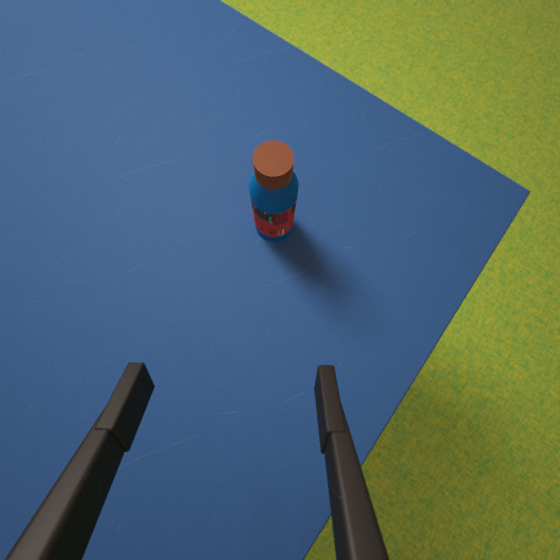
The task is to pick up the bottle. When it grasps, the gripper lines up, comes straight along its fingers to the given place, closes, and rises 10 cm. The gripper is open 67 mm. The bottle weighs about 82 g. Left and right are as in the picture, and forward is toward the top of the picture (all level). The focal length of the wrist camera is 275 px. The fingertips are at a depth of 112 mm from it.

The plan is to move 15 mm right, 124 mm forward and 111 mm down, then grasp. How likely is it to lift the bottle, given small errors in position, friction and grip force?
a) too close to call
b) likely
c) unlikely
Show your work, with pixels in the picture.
Open fingertips: (236, 215) and (310, 217)
Their height above the table: 42 mm
Way in: clear.
The fingers overlap it by 17 mm from their tips.
Width at the pads: 36 mm
Once gripped, the pads press on it about 20° from head-on.
Weight: about 82 g
Center of mass: (273, 201)
The pads can hold that.
Answer: b
